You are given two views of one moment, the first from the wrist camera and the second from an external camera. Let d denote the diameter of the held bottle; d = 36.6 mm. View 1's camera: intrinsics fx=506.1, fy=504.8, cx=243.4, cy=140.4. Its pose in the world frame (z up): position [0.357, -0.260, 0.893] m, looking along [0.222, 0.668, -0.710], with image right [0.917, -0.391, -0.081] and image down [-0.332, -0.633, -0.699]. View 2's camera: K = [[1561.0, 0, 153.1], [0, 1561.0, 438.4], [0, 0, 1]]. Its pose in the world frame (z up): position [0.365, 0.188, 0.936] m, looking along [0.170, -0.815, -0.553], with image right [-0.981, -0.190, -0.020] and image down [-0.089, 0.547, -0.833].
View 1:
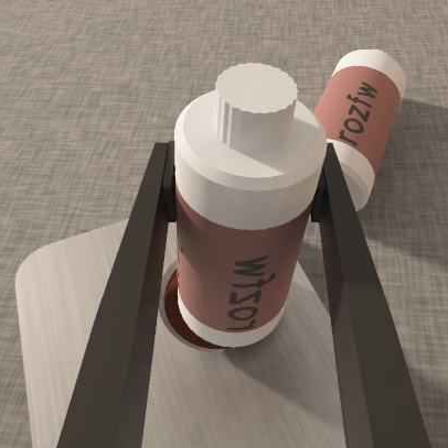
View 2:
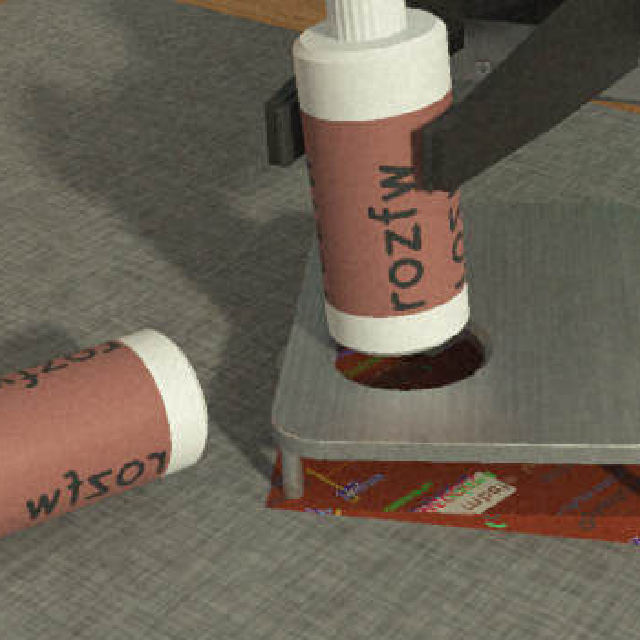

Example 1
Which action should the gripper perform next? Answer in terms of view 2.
Tilt the held bottle's rear end 4° to the right and 2° nearer to the camera, pivoting on its leading end. Shift the held bottle 2.3 mm to the right and 5.6 mm nearer to the camera. Then slide it straight in.
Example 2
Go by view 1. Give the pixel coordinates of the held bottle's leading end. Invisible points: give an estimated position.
(231, 297)
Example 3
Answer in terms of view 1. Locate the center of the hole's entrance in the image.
(218, 292)
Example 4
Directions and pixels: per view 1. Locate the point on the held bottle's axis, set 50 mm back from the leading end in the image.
(242, 206)
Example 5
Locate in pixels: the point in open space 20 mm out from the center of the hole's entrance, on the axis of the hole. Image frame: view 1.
(216, 260)
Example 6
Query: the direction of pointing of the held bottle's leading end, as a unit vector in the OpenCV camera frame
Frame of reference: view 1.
[-0.08, 0.72, 0.69]
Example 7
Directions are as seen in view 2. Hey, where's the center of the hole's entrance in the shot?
(408, 347)
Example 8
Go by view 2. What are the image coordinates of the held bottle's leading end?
(399, 326)
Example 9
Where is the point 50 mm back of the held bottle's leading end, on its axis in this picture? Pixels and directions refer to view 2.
(380, 146)
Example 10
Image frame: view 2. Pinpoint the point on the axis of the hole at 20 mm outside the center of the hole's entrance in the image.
(407, 279)
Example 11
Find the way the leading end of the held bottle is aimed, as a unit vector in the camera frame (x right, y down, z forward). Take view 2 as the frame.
[0.17, 0.85, 0.49]
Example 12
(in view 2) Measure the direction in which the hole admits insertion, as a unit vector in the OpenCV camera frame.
[0.11, 0.84, 0.54]
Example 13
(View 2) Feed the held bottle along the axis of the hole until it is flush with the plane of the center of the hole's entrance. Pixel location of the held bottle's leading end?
(399, 337)
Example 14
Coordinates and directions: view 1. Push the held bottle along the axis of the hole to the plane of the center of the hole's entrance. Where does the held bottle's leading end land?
(231, 302)
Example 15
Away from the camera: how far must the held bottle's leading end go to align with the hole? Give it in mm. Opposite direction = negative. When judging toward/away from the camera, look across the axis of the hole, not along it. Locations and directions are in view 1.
4.3
